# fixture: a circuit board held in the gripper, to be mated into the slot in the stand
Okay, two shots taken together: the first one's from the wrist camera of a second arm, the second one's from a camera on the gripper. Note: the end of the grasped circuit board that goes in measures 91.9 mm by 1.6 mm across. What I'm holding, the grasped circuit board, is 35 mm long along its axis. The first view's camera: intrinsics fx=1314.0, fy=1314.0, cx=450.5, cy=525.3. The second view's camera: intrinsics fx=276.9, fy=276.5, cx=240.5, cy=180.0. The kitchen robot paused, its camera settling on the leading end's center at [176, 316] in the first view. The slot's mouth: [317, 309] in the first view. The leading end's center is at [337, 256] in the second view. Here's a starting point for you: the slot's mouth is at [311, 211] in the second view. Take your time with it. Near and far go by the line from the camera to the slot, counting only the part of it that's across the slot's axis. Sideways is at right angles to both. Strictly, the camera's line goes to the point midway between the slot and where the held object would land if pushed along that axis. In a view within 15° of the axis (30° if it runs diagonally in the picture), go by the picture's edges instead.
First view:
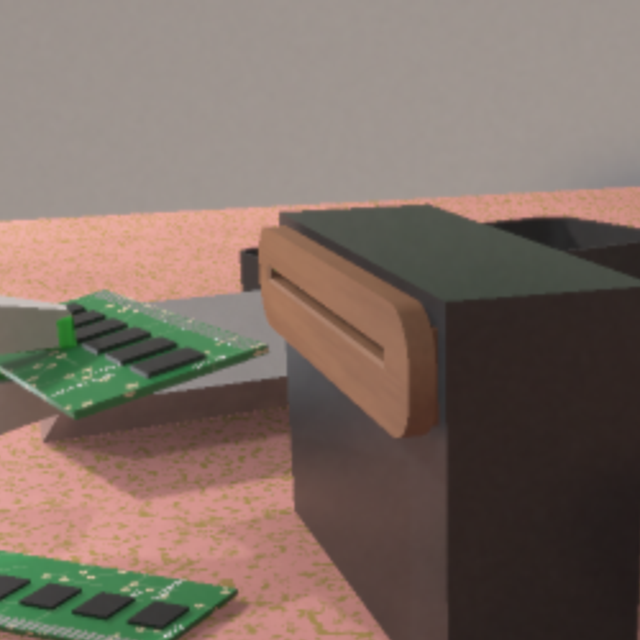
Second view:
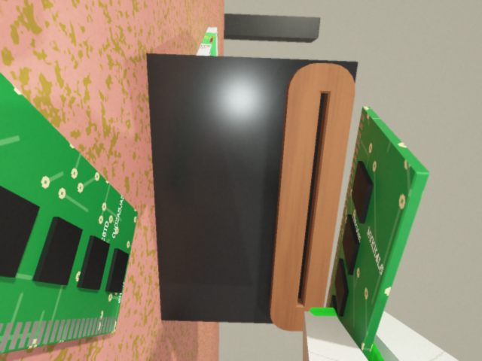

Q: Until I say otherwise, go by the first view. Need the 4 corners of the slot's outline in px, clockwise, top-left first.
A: [269, 268], [380, 349], [381, 363], [269, 279]
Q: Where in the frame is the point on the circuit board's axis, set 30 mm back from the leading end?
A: [31, 363]
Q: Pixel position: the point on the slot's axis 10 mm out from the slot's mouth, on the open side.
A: [270, 312]
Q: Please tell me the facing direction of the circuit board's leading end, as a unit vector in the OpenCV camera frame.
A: [0.83, -0.36, 0.42]
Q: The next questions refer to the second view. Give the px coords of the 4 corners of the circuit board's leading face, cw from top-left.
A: [360, 116], [367, 116], [323, 343], [319, 342]
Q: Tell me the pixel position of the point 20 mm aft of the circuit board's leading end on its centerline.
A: [346, 313]
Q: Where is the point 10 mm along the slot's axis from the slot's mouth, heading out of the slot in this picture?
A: [317, 222]
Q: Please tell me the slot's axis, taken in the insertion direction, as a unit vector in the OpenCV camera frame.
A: [0.00, -0.28, 0.96]
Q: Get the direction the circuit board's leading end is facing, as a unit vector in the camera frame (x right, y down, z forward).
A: [0.19, -0.46, 0.87]
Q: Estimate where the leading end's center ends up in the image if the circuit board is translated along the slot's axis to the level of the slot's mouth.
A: [313, 217]
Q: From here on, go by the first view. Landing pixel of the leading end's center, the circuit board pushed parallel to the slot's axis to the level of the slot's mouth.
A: [319, 305]
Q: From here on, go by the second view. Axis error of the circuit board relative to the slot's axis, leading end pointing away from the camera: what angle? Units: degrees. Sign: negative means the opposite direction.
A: -4
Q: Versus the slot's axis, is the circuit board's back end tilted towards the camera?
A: No
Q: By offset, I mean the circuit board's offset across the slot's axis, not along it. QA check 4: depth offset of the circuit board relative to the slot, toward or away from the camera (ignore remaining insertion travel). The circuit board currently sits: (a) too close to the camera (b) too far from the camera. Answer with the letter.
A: b
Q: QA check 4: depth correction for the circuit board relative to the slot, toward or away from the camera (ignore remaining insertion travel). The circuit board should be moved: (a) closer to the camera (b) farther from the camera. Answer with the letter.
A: a
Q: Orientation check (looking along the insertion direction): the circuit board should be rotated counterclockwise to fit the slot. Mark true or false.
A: False
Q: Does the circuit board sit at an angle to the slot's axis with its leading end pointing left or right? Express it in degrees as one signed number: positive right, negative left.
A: 16
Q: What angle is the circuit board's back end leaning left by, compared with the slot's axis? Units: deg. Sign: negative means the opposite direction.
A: 16
